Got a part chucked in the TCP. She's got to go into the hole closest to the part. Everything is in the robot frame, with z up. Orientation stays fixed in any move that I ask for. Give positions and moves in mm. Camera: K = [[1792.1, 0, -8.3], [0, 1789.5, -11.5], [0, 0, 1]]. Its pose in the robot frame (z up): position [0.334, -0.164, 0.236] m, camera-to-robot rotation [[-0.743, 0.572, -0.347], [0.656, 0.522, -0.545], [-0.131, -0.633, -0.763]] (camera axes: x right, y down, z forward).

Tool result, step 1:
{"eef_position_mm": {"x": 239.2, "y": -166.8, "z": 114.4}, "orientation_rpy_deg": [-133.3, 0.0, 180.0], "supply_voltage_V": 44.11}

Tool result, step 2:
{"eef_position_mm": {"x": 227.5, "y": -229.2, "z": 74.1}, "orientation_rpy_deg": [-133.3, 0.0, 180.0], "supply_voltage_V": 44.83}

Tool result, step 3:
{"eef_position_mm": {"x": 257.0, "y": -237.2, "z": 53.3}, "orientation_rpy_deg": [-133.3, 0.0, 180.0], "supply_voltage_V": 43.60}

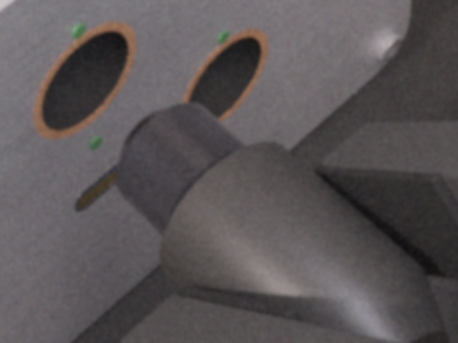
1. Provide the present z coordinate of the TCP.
53.3
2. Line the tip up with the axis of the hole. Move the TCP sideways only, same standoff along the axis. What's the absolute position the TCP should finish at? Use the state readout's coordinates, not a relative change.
{"x": 256.7, "y": -237.2, "z": 54.3}
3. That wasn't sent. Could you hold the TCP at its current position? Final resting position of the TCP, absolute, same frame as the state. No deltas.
{"x": 257.0, "y": -237.2, "z": 53.3}
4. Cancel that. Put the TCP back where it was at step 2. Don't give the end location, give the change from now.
{"x": -29.5, "y": 8.0, "z": 20.8}
